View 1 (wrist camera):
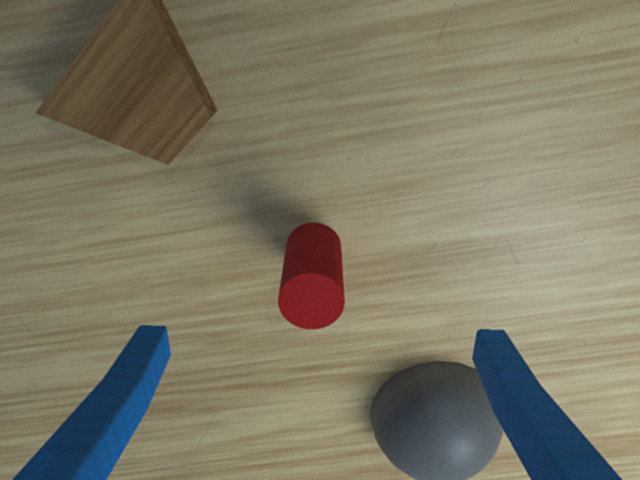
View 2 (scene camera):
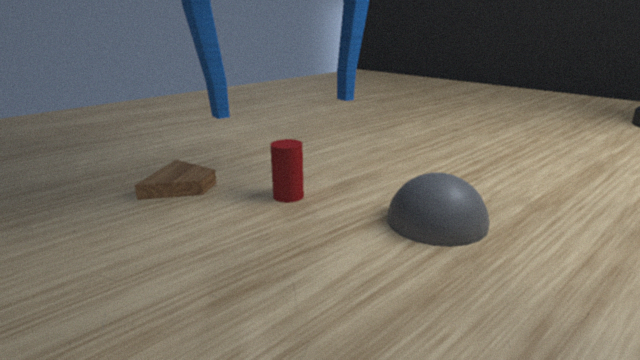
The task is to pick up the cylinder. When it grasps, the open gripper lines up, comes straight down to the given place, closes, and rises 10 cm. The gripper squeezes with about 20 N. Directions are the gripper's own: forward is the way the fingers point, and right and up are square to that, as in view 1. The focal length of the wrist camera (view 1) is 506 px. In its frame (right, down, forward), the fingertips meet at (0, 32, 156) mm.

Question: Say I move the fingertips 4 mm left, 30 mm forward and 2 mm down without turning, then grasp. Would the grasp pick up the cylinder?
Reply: Yes

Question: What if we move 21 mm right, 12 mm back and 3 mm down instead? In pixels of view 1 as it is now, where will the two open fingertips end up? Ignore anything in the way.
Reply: (232, 375) and (558, 379)

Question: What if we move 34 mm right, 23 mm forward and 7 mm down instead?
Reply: (284, 319) and (550, 322)

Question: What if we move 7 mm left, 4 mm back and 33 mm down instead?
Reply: (155, 427) and (440, 431)

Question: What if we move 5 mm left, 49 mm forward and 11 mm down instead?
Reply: (193, 288) and (425, 291)

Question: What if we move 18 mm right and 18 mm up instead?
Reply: (222, 293) and (544, 297)
